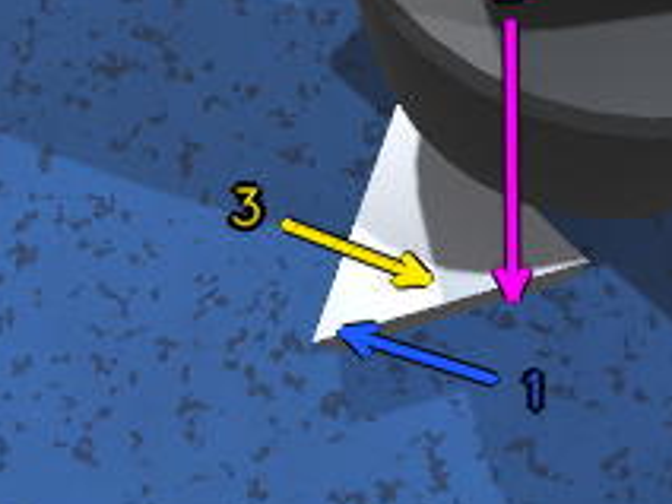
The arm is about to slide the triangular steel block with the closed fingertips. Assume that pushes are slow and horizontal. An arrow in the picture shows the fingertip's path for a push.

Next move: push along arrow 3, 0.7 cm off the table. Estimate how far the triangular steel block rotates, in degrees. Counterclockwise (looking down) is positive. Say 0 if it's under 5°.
53
